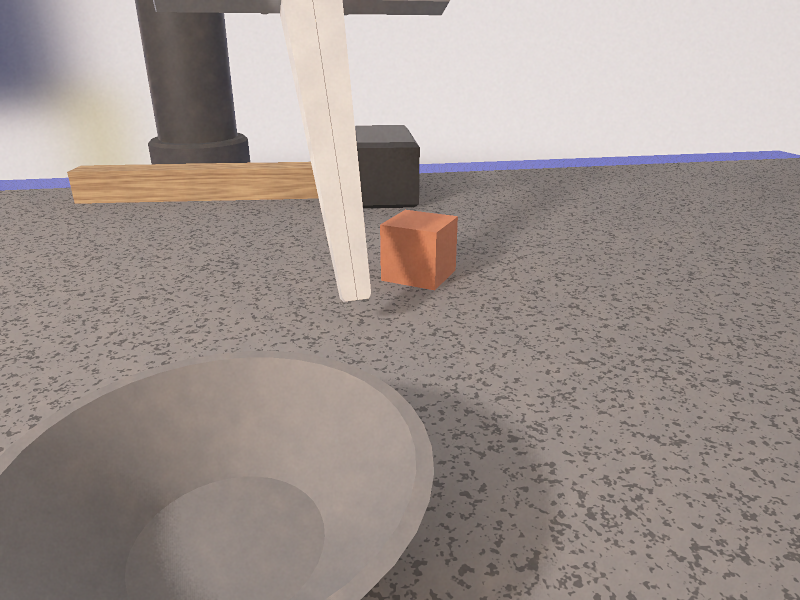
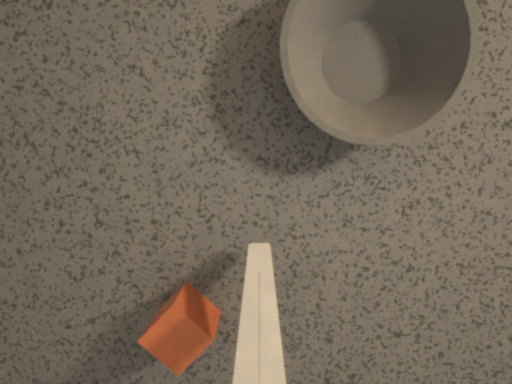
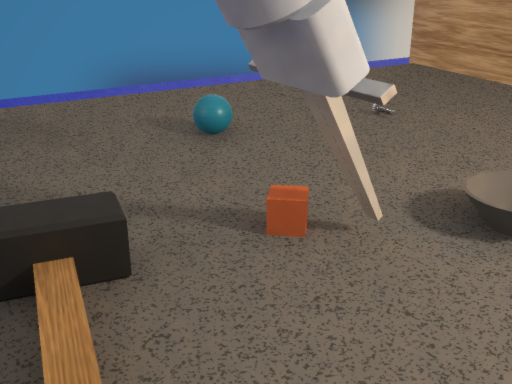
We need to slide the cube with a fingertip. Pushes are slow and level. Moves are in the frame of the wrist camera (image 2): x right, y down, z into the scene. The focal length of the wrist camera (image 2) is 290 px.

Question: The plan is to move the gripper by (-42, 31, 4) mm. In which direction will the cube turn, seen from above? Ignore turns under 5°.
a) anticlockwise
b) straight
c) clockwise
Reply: a

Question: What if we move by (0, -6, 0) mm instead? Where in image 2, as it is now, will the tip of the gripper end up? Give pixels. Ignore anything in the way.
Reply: (259, 234)

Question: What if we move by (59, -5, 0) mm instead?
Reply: (369, 236)

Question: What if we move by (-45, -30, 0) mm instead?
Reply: (175, 190)

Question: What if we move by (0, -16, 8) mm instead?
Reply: (259, 215)
